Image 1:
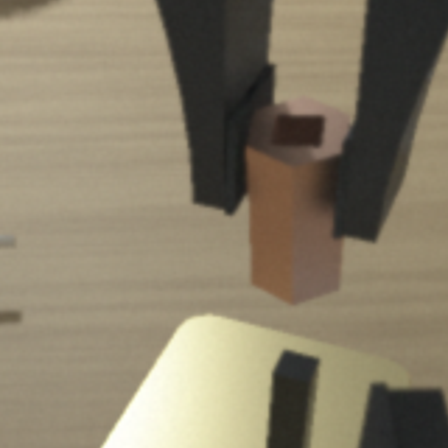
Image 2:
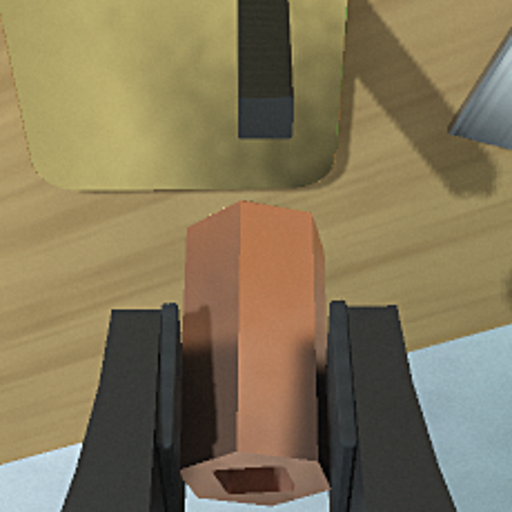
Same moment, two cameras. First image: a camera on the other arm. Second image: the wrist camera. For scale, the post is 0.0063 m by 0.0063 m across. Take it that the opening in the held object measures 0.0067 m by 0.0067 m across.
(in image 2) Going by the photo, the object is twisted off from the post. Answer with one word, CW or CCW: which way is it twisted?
CCW
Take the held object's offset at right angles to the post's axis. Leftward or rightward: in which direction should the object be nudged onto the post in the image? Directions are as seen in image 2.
Rightward
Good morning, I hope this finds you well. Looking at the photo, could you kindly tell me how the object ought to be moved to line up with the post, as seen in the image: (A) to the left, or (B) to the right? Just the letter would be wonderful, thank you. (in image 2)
B
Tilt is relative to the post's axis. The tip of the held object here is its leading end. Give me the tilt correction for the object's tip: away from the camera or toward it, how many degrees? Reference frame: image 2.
Away from the camera, 10°
